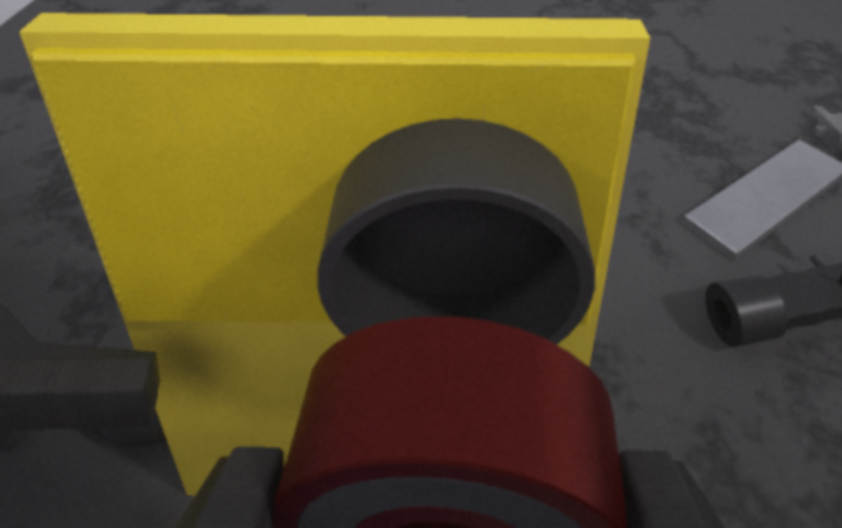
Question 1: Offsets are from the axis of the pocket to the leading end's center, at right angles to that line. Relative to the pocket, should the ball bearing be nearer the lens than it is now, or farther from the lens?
Farther

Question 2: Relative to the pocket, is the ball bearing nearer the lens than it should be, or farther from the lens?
Nearer

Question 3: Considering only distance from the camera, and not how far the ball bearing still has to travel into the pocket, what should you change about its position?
Move it farther from the camera

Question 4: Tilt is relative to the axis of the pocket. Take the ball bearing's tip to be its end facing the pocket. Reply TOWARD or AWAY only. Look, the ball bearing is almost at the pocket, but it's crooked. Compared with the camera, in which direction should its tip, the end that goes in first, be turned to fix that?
AWAY

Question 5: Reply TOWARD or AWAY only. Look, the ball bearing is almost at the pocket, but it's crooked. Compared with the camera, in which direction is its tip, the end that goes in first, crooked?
TOWARD

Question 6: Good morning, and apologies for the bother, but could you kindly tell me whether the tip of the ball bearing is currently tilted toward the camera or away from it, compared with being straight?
Toward

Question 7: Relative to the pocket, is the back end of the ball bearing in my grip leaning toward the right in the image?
No
